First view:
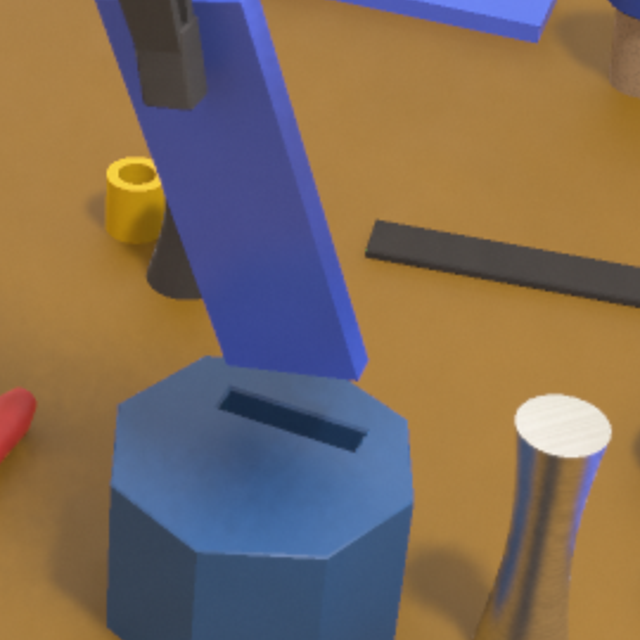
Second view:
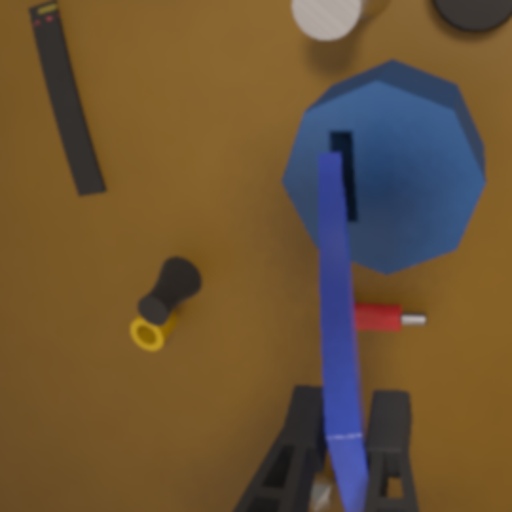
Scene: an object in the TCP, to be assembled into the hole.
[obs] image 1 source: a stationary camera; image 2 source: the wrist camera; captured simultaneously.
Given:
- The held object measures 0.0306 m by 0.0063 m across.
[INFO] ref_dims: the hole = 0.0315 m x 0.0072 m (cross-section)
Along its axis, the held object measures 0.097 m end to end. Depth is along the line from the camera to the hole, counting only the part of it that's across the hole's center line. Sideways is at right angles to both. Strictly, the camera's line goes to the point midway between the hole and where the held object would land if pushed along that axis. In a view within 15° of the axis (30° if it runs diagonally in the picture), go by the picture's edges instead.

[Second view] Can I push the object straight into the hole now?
Not yet. Swing the object's back end 17° left and 7° closer to the camera, pivoting on its tip. Then guide it straight in.
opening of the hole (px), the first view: [291, 418]
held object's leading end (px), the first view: [297, 363]
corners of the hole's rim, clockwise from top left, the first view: [231, 387], [366, 430], [354, 450], [217, 406]
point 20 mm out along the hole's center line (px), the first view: [298, 345]
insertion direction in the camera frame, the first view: [-0.05, 0.81, 0.58]
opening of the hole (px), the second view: [343, 178]
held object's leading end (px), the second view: [334, 195]
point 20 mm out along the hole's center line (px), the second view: [330, 201]
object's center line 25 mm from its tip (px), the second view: [336, 247]
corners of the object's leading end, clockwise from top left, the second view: [319, 153], [340, 151], [348, 233], [328, 235]
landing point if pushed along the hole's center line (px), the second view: [343, 178]
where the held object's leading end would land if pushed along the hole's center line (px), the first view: [291, 418]
